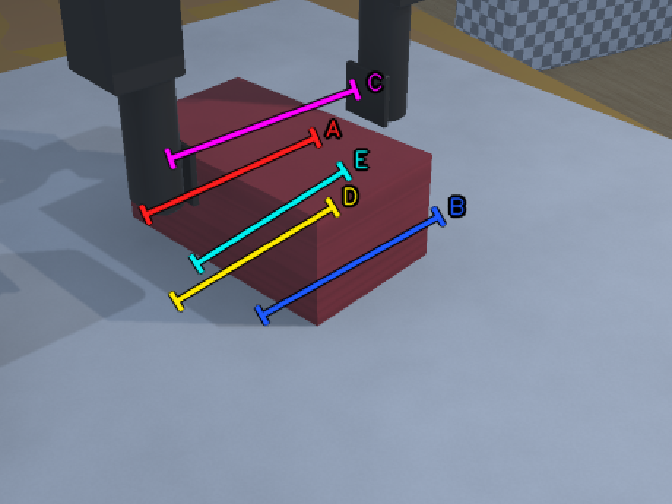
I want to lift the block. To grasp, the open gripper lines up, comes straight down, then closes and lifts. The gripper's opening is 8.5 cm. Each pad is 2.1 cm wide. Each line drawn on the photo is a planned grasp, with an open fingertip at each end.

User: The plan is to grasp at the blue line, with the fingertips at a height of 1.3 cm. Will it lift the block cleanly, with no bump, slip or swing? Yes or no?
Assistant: Yes
